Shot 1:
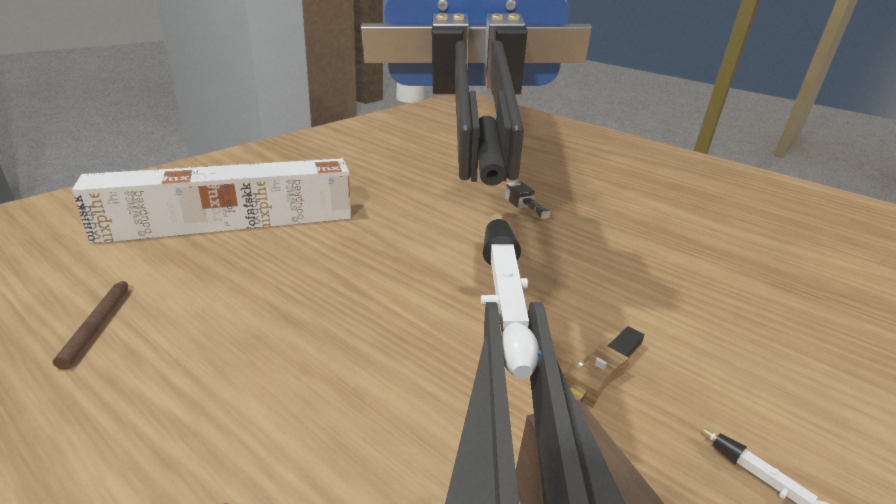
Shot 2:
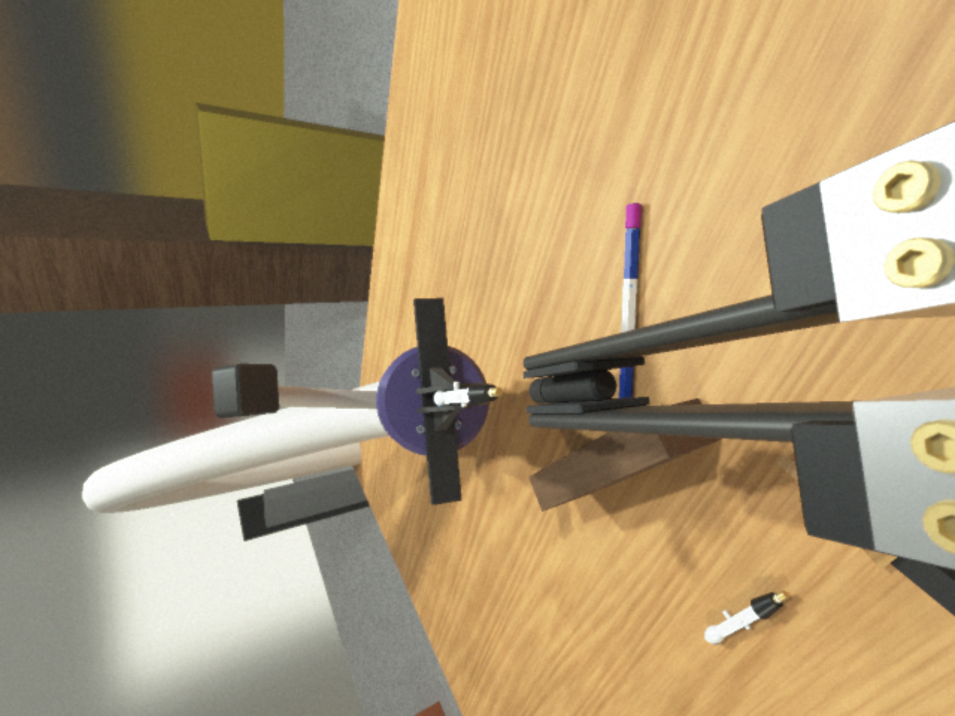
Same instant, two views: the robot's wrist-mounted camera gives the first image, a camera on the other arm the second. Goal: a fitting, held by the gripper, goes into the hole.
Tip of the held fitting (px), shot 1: (496, 218)
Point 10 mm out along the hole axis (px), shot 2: (527, 392)
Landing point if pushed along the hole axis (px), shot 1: (489, 167)
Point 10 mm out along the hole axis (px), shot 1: (494, 191)
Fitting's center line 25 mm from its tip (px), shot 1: (504, 267)
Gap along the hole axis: 28.2 mm
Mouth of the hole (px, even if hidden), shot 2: (540, 390)
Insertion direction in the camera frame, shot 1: [-0.01, -0.66, 0.75]
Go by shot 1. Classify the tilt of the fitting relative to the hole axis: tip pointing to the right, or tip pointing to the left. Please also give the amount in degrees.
1° left
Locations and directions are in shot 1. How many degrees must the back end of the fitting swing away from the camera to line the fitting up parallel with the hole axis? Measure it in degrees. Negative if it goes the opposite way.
7
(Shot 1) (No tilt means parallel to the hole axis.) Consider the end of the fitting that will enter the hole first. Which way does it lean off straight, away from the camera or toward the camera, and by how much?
Away from the camera, 7°
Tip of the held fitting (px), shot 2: (499, 391)
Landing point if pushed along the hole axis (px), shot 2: (532, 388)
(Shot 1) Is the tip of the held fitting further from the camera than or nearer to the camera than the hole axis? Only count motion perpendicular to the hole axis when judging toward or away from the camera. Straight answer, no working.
Nearer
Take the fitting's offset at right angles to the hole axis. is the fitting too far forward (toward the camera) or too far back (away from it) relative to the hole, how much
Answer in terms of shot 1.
too far forward, 3.1 mm
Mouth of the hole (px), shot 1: (492, 175)
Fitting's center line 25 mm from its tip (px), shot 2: (470, 395)
